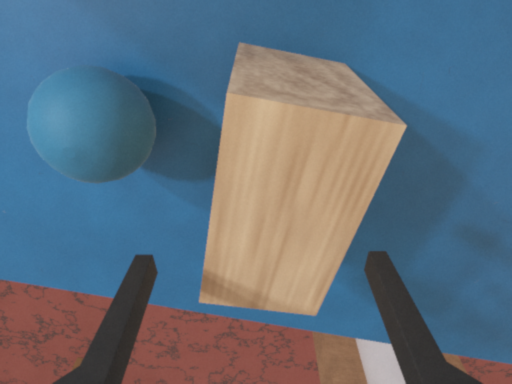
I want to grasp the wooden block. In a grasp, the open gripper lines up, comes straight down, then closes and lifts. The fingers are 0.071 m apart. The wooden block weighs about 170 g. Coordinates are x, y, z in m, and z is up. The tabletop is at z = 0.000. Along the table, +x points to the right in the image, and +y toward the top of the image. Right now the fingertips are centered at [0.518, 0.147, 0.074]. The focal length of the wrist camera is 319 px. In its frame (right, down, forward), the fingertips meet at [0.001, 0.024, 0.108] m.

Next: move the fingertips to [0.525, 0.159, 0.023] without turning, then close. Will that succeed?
Yes
